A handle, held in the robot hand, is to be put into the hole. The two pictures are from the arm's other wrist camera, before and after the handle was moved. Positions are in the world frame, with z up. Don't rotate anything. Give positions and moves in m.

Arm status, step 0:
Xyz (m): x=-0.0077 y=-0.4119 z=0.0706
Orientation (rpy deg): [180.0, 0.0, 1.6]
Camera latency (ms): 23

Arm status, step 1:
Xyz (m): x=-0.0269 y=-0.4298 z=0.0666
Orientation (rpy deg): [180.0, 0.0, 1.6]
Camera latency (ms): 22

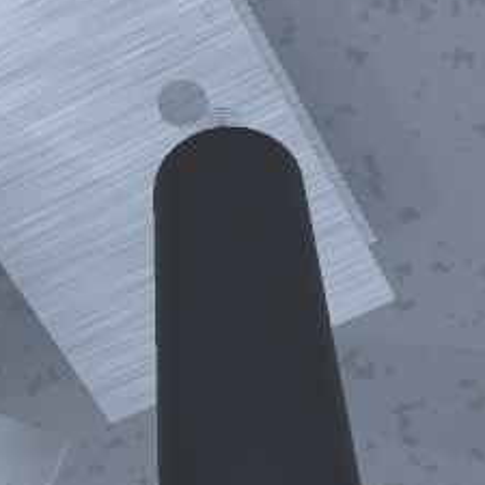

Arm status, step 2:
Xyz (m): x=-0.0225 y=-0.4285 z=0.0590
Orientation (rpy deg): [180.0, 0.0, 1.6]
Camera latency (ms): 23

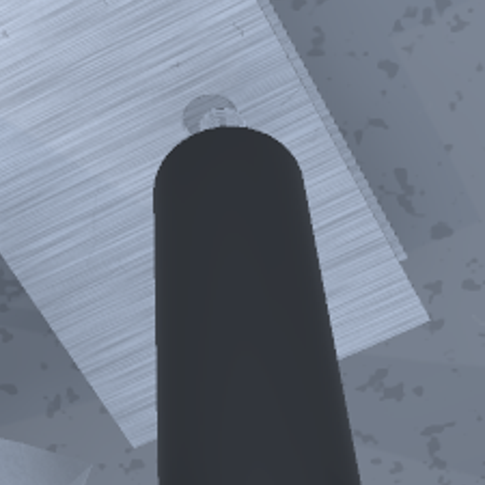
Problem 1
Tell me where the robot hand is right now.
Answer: x=-0.0225 y=-0.4285 z=0.0590

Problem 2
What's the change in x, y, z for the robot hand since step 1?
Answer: x=0.0044 y=0.0013 z=-0.0076

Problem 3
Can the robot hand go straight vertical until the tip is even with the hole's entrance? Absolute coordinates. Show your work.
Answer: Now at x=-0.0225 y=-0.4285 z=0.0590
Move by x=0.0000 y=0.0000 z=-0.0029
x: -0.0225 + 0.0000 = -0.0225
y: -0.4285 + 0.0000 = -0.4285
z: 0.0590 - 0.0029 = 0.0561
Final answer: x=-0.0225 y=-0.4285 z=0.0561

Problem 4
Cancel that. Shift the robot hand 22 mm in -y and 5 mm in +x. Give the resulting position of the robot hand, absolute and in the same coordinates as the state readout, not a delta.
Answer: x=-0.0175 y=-0.4505 z=0.0590
